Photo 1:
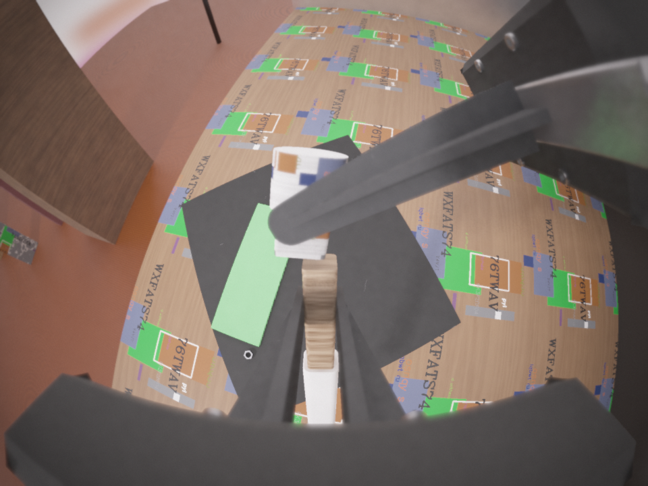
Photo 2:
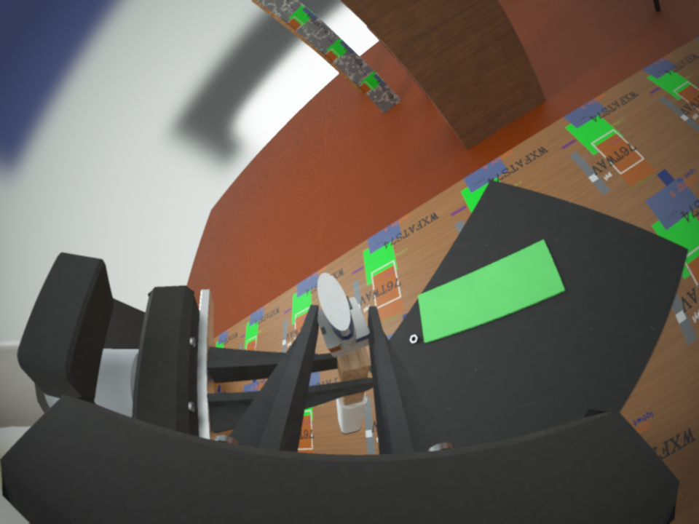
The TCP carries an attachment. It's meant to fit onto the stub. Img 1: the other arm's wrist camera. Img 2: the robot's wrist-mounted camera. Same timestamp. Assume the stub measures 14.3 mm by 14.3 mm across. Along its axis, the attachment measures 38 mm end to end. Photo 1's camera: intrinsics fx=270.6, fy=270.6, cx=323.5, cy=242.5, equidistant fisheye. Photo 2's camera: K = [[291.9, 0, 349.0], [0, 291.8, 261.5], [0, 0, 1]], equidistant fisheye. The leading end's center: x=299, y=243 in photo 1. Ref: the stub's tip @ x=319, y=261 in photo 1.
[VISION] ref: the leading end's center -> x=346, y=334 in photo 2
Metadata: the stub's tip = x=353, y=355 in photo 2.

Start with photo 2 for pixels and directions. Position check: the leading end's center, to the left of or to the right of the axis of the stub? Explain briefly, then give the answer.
Leading end at x=346, y=334, stub at x=353, y=355
Gap along the axis ≈ 9.1 mm
Pushed straight on, it lands at x=346, y=342
Its miss has a component of 7.5 px to the left
Scale that way ≈ 2.01 px/mm
Offset = 7.5 / 2.01 = 3.7 mm
Final answer: left
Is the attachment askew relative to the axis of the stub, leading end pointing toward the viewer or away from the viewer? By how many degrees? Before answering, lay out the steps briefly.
Leading end at x=346, y=334
30 mm back along its center line: x=336, y=308
If it were straight, that would be at x=346, y=296
The difference has a component of 11.6 px toward the viewer
At about 2.05 px/mm, that's 11.6 / 2.05 = 5.7 mm
Its rear end leans asin(5.7 / 30) = 11° that way, so its leading end points away from the viewer
Final answer: 11 degrees away
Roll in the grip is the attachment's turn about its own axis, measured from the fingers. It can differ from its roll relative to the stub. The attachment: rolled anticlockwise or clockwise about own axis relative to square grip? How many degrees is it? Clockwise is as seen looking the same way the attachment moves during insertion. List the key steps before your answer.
Across its leading end, its midline runs from x=327, y=341 to x=364, y=326
Square in the fingers, that would run from x=326, y=334 to x=366, y=333
So it's rolled about 21° anticlockwise
Final answer: 21 degrees anticlockwise
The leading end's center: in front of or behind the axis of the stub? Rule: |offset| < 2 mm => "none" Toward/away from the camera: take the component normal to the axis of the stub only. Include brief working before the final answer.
Photo 2: leading end at x=346, y=334, stub at x=353, y=355
Photo 1: leading end at x=299, y=243, stub at x=319, y=261
Let g be the gap along the axis, d the offset away from photo 2's camera, and s the offset to the right in photo 2
s ≈ -3.7 mm
In photo 2 it looks 10.3 mm out along the axis: 0.43 g + 0.9 d + 0.03 s = 10.3
In photo 1 it looks 7.2 mm out along the axis: 0.88 g + 0.14 d + 0.46 s = 7.2
Solving: g = 9.0 mm, d = 7.3 mm
Final answer: behind
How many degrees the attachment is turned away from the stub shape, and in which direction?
5° counterclockwise
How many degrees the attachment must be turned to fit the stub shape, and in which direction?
5° clockwise
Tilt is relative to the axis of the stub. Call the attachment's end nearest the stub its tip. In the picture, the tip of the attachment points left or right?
right
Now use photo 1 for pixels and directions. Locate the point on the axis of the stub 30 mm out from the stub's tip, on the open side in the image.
x=319, y=191
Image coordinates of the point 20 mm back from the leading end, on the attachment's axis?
x=305, y=198
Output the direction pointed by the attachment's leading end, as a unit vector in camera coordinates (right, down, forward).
[-0.15, 0.81, 0.57]
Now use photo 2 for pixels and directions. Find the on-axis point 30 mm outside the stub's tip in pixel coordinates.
x=354, y=323
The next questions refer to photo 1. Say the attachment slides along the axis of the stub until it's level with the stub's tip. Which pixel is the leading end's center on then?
x=300, y=263
